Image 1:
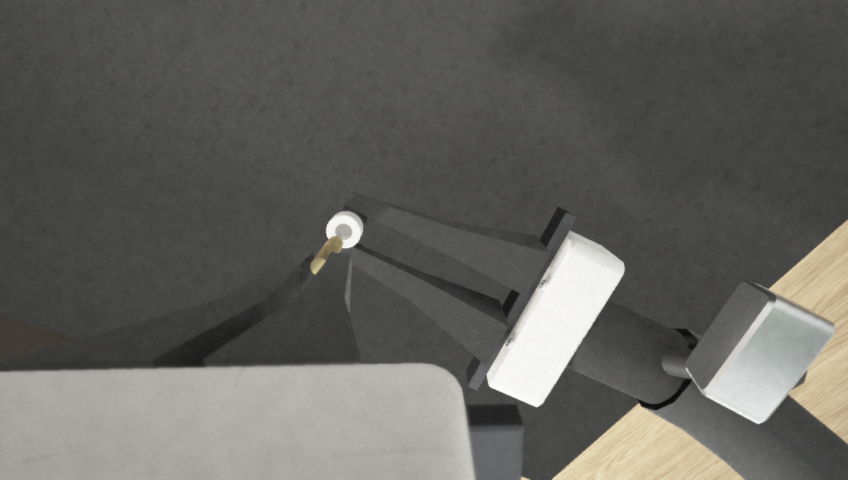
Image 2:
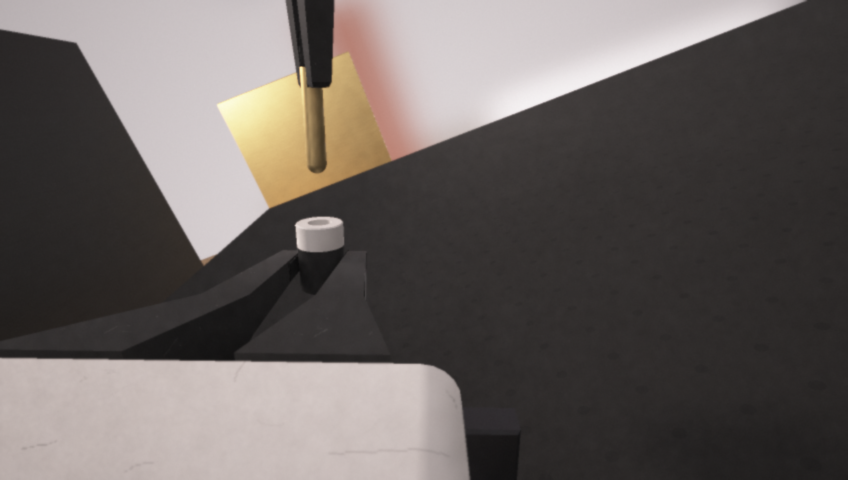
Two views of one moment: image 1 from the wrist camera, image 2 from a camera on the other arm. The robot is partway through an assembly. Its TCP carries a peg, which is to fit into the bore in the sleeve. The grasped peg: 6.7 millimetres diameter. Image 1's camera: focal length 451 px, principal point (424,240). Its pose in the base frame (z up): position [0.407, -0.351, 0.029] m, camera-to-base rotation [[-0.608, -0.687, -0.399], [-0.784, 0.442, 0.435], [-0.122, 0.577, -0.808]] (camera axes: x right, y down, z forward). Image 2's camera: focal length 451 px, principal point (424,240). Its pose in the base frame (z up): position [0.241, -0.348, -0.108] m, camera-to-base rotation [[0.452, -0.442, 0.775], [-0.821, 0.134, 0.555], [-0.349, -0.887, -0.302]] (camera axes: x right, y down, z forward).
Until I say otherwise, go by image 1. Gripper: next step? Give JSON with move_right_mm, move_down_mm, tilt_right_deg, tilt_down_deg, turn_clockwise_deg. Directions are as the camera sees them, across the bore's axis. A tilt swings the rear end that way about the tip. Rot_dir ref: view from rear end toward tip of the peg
{"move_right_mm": 0.0, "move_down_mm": 0.3, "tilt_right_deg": 0, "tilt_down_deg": 0, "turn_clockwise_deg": 0}
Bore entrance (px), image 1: (343,231)
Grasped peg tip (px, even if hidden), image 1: (336,241)
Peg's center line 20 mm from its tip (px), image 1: (327,255)
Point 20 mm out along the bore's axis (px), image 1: (335,244)
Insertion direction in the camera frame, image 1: [0.00, -0.27, 0.96]
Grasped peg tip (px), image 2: (317,173)
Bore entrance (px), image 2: (319,222)
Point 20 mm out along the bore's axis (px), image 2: (315,164)
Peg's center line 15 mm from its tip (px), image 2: (314,127)
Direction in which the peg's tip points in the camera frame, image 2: [-0.01, 0.95, 0.30]
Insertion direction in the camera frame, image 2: [-0.01, 0.95, 0.30]
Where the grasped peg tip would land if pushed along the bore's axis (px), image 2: (320,222)
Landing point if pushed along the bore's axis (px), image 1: (343,231)
